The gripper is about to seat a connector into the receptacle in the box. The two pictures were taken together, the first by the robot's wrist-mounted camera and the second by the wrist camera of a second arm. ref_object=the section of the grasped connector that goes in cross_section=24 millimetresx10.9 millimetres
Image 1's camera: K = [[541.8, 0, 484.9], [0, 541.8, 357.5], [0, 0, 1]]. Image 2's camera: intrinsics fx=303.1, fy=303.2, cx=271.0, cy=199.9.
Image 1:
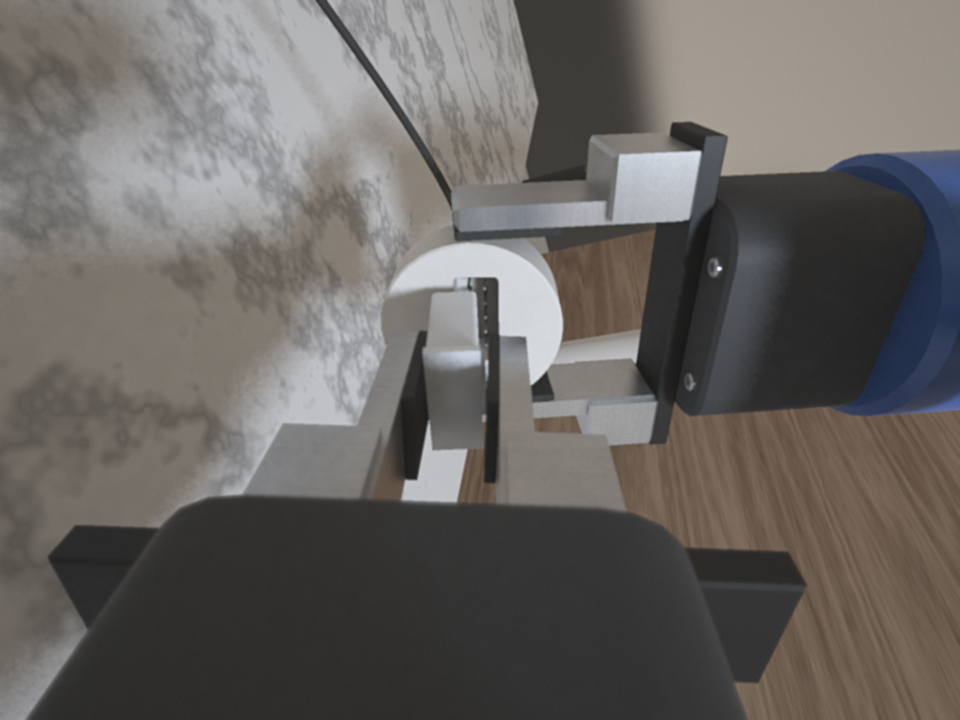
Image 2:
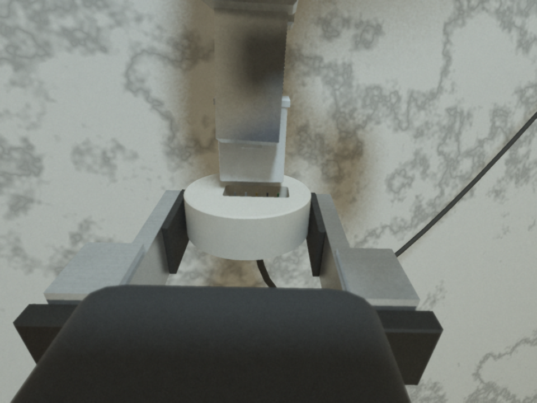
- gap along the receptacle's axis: 0.0039 m

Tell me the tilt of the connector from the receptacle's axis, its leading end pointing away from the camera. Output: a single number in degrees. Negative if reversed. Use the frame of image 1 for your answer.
0

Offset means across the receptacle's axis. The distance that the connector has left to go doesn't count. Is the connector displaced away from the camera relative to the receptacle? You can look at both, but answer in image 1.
Yes

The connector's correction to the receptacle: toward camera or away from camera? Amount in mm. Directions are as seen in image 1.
Toward camera, 2.5 mm.
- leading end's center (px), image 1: (456, 334)
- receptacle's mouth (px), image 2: (256, 191)
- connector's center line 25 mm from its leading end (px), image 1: (455, 390)

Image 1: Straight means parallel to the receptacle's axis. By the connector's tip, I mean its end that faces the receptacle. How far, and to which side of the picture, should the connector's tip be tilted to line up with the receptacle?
3° to the right

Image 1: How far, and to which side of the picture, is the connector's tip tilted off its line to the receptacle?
3° to the left
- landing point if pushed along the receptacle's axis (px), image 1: (457, 326)

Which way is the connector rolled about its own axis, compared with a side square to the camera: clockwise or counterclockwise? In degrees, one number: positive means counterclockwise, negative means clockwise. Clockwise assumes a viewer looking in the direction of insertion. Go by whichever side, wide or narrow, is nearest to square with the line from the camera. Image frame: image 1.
+4
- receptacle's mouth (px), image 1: (477, 320)
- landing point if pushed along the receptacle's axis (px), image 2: (252, 186)
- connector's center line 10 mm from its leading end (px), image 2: (252, 152)
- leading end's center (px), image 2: (252, 176)
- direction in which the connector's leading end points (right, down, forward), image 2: [-0.03, 0.89, 0.45]

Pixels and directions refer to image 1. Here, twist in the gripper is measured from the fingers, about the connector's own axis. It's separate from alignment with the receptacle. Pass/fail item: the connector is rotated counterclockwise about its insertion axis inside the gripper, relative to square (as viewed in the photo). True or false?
True

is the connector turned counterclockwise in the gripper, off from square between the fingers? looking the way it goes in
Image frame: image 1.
yes
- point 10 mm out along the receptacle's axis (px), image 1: (475, 339)
